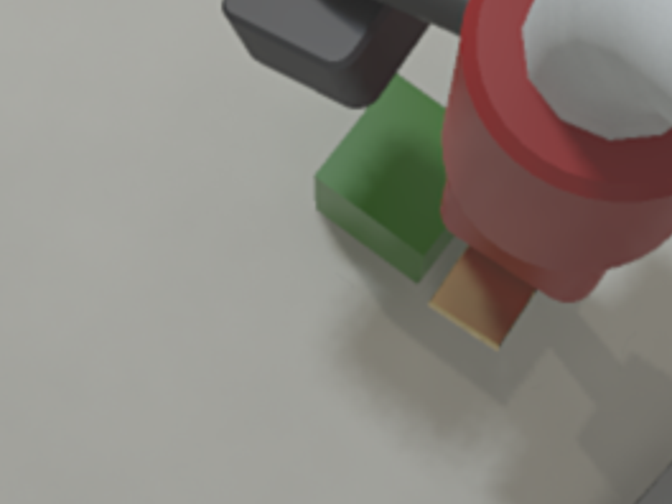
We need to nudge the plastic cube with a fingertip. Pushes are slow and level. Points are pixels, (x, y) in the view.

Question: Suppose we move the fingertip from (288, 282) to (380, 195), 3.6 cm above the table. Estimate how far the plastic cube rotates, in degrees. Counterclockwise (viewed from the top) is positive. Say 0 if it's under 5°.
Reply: 0
